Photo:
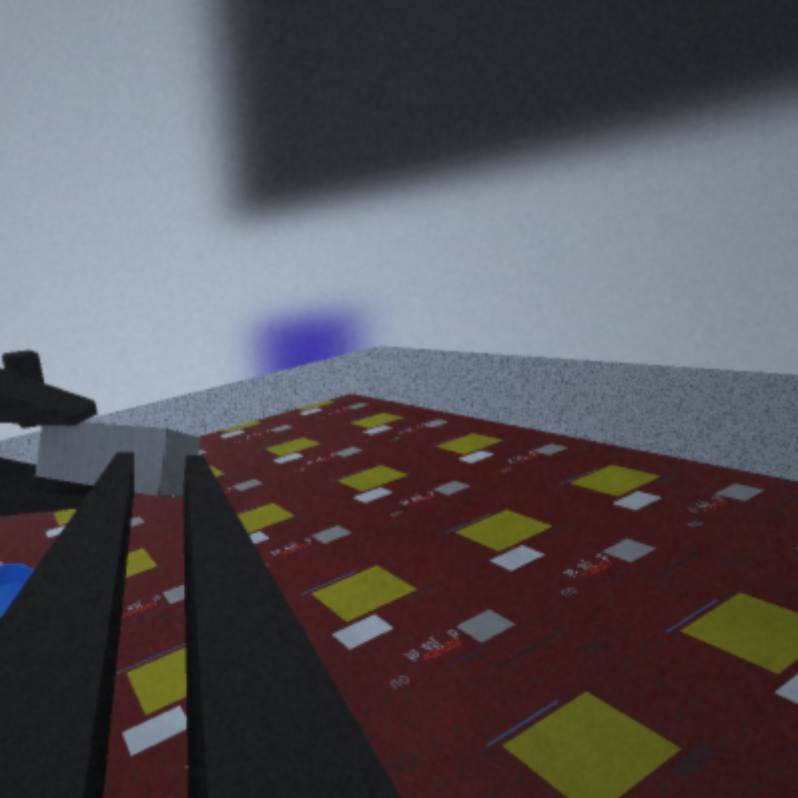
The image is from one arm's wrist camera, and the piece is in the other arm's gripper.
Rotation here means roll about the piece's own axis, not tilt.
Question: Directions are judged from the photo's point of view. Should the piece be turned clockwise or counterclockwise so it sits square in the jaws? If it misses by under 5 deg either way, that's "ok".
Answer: counterclockwise

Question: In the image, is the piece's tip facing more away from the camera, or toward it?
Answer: toward
